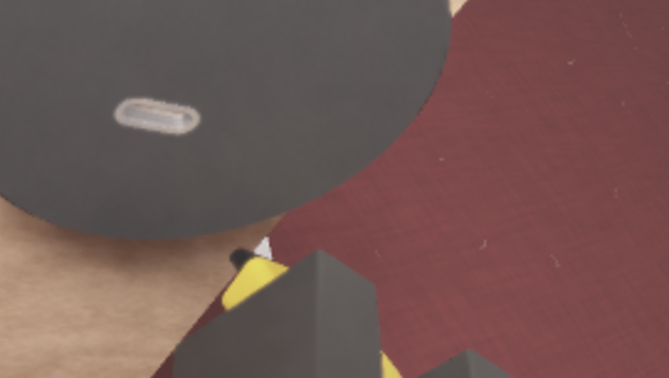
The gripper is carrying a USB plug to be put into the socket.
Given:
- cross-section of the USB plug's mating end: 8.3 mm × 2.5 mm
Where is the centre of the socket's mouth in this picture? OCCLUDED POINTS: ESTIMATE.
(157, 116)
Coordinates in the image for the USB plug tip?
(253, 261)
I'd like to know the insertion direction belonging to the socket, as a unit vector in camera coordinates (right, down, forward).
[-0.27, -0.84, 0.46]
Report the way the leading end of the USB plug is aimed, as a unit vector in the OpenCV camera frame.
[-0.48, -0.62, 0.62]
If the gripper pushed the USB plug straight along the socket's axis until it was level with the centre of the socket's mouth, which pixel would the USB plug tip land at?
(247, 238)
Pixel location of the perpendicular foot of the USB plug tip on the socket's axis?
(163, 141)
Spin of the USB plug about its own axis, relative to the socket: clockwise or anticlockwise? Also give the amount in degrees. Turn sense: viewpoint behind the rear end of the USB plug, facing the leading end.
Clockwise, 15°
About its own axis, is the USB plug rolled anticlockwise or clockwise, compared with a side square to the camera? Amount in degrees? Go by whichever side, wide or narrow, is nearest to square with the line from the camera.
Anticlockwise, 24°
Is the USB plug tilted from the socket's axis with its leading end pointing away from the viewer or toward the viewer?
Away
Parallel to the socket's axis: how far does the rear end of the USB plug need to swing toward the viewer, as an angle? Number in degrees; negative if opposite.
-14
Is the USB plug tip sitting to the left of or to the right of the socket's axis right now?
Right
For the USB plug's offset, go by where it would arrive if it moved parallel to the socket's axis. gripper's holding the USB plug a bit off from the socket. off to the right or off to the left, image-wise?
to the right
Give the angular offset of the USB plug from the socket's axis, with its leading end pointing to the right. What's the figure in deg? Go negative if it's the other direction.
-14
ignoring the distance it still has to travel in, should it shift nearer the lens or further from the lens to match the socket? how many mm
nearer the lens, 28.2 mm
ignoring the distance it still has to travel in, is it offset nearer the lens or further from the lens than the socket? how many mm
further from the lens, 28.2 mm
